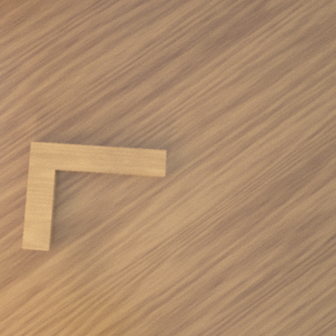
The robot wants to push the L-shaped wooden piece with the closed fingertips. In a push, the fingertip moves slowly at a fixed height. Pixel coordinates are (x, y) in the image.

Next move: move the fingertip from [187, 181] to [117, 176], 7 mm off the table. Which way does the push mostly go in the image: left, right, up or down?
left

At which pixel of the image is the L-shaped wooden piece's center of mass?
[76, 177]

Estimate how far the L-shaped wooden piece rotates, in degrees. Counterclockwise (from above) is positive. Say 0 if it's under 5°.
0
